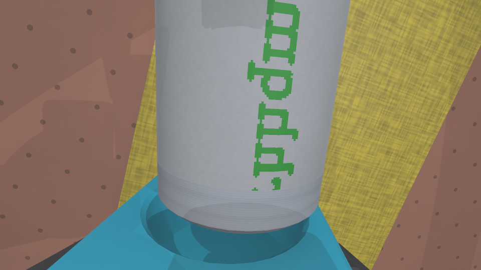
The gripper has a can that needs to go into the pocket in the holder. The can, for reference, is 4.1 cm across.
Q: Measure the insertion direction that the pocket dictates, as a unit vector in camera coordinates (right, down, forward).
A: [-0.06, 0.97, 0.23]
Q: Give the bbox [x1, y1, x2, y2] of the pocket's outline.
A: [146, 172, 304, 258]
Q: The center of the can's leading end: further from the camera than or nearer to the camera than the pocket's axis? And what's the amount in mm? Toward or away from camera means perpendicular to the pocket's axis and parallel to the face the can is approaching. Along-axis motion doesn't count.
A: Nearer, 3 mm
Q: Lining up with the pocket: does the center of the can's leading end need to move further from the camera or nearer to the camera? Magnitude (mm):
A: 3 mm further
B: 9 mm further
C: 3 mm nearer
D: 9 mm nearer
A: A
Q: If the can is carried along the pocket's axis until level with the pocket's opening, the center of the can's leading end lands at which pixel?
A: (236, 207)
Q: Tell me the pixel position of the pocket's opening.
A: (226, 200)
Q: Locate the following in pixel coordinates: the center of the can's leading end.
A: (237, 190)
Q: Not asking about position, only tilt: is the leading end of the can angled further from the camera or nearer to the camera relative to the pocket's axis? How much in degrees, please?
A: Nearer, 1°
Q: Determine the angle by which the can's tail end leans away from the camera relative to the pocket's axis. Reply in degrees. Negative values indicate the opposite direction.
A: 1
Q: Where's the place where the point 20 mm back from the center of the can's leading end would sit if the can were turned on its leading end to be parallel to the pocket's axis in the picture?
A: (243, 117)
